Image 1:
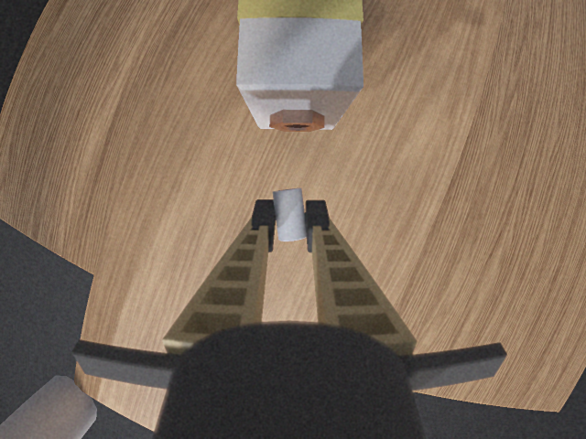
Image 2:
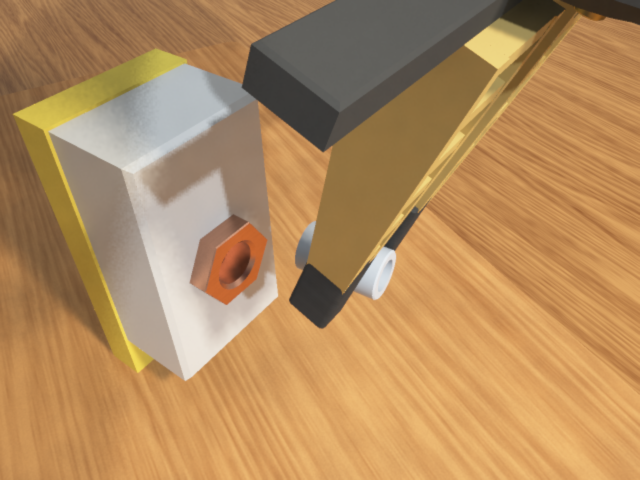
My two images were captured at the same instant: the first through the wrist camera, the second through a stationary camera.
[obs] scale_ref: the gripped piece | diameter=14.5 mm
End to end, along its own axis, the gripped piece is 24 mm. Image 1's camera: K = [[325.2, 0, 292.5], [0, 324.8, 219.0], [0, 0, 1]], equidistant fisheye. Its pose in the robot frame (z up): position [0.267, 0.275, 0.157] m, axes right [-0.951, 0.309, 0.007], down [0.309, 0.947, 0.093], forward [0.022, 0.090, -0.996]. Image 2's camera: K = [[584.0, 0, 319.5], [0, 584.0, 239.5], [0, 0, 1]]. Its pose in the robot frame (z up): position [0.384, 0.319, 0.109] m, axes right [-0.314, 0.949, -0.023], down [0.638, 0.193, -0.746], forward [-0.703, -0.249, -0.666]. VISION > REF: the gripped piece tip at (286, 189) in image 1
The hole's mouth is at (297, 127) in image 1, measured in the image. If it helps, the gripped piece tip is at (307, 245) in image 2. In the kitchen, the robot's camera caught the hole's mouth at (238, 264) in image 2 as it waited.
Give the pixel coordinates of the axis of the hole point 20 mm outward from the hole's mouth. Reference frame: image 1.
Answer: (296, 160)
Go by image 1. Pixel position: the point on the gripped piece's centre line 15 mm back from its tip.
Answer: (290, 219)
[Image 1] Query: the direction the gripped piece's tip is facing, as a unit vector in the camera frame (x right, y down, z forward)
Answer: [-0.12, -0.98, -0.13]
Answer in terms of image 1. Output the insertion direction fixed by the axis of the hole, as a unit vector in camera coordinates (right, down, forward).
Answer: [0.01, -1.00, -0.09]
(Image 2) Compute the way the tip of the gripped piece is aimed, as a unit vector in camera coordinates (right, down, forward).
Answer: [-0.87, -0.34, 0.35]
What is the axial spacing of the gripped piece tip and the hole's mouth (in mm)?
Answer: 37
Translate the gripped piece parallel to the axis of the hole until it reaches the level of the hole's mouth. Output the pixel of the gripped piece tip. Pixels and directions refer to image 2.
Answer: (214, 198)
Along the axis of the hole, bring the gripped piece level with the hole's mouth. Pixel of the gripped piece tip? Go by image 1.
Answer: (287, 115)
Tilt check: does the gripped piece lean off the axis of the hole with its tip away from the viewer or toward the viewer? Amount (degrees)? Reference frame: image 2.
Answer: 6° toward
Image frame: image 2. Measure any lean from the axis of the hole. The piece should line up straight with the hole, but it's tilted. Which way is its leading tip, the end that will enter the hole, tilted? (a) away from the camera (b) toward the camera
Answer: b
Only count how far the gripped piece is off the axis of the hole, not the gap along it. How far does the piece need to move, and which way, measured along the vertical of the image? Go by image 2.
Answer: 16 mm toward the bottom
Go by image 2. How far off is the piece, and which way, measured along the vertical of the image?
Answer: 16 mm toward the top
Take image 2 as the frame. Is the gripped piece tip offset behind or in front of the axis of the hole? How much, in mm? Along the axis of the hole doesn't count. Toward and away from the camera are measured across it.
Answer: 30 mm in front
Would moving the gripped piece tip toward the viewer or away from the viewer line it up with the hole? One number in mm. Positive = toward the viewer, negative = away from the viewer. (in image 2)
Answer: -30
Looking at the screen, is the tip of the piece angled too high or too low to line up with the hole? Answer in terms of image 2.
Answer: Too low
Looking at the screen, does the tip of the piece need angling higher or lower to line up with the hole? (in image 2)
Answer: Higher
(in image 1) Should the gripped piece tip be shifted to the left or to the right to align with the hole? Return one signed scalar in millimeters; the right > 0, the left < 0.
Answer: 5
